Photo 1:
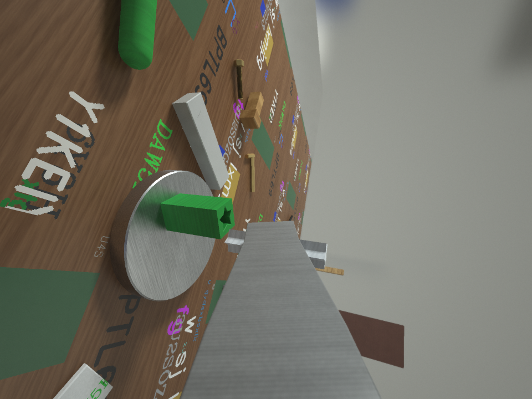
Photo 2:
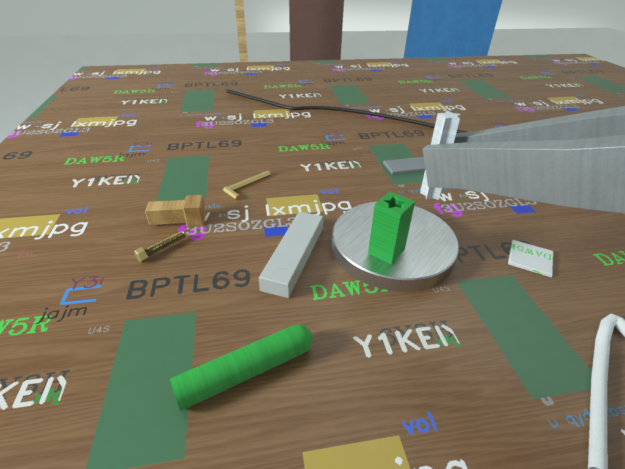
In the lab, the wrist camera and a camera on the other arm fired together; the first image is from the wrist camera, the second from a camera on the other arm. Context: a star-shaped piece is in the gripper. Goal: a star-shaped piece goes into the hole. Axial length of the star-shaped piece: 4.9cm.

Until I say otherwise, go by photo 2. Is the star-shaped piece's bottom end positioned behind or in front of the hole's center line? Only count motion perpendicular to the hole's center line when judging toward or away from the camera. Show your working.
Photo 2: tip at (430, 194), hole at (395, 202)
Photo 1: tip at (230, 239), hole at (226, 218)
Let g be the gap along the axis, d the offset away from photo 2's camera, and s the offset to the right in photo 2
s ≈ 20.0 mm
In photo 2 it looks 7.7 mm out along the axis: 0.85 g + 0.53 d - 0.02 s = 7.7
In photo 1 it looks 10.7 mm across the axis (down is positive): 0.64 d + 0.77 s = 10.7
Solving: g = 14.1 mm, d = -7.3 mm
=> In front

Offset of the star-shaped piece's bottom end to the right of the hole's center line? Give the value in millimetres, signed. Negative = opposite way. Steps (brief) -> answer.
Tip at (430, 194), hole at (395, 202)
Gap along the axis ≈ 14.4 mm
Pushed straight in, it lands at (425, 214)
Its miss has a component of 32.6 px to the right
Scale that way ≈ 1.63 px/mm
Offset = 32.6 / 1.63 = 20.0 mm
=> +20.0

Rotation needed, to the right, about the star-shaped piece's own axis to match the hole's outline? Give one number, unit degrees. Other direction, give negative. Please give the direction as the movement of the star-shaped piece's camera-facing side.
0
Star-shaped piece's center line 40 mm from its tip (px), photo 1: (306, 252)
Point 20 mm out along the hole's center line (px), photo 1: (255, 222)
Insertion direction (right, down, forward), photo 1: [-0.94, -0.09, 0.34]
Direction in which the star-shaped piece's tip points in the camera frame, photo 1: [-0.94, -0.09, 0.34]
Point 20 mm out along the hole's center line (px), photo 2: (400, 175)
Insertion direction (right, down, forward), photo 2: [-0.02, 0.79, 0.62]
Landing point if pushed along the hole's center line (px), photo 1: (207, 235)

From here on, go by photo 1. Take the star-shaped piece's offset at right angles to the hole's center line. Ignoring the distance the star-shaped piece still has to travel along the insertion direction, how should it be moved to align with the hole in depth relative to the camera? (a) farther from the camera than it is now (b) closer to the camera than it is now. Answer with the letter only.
a
